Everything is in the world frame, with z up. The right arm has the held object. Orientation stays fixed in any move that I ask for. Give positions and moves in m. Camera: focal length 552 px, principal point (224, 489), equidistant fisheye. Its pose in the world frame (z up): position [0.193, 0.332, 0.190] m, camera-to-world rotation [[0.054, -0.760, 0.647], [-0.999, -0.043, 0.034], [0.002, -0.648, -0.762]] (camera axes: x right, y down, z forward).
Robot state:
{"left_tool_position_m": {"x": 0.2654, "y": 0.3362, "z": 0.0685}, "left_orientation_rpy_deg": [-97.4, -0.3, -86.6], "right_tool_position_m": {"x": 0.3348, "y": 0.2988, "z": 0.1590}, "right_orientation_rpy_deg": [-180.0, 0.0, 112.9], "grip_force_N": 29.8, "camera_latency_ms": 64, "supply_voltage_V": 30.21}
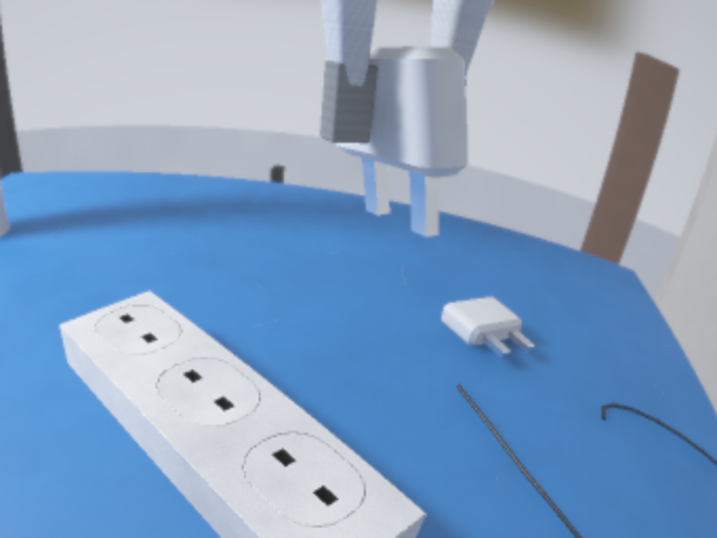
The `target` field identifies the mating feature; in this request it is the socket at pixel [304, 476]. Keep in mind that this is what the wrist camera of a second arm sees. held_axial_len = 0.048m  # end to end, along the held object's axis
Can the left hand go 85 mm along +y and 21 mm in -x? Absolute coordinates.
{"x": 0.2444, "y": 0.4212, "z": 0.0685}
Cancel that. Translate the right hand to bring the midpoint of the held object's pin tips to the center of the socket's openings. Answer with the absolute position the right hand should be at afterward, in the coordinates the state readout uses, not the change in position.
{"x": 0.3225, "y": 0.3170, "z": 0.0702}
